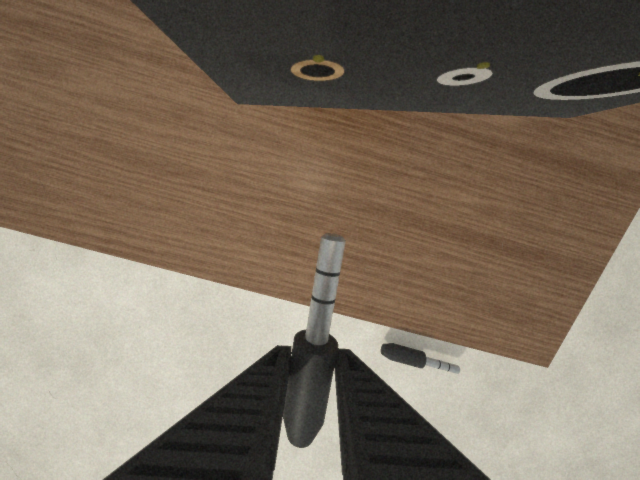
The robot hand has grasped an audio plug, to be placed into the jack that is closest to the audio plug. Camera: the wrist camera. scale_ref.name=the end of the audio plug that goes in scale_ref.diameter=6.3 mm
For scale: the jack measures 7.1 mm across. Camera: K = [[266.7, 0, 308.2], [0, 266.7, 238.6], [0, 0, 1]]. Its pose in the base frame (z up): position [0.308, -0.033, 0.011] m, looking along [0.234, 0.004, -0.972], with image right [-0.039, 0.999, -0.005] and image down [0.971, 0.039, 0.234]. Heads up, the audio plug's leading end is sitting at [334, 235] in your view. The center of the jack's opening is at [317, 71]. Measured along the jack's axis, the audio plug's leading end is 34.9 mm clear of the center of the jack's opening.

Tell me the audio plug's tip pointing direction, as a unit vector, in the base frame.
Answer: [-0.99, 0.11, -0.04]

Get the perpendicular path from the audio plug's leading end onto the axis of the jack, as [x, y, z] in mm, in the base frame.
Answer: [0.0, -6.0, 5.7]

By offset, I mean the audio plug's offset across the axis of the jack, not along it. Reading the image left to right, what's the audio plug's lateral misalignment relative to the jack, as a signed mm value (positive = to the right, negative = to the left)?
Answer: +6 mm

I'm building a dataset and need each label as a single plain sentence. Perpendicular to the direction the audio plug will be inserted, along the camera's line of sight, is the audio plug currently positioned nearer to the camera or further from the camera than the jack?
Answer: It is positioned further from the camera.

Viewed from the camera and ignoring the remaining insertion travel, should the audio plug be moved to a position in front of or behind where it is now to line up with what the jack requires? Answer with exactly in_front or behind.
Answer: in_front

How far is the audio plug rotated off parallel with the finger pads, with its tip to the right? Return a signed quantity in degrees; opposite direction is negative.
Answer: 7

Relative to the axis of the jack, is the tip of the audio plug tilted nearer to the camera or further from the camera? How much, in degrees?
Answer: 3° further

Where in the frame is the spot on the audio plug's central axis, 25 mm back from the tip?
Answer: [318, 324]

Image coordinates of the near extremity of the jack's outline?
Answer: [316, 63]

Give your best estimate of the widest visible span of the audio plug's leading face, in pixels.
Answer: 18

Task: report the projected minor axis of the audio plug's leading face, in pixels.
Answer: 3

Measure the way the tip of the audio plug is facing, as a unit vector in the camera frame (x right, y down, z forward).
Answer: [0.15, -0.97, -0.20]

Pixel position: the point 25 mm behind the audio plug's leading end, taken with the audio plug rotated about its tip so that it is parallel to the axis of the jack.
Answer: [328, 323]

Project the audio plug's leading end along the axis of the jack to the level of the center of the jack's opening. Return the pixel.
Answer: [343, 81]
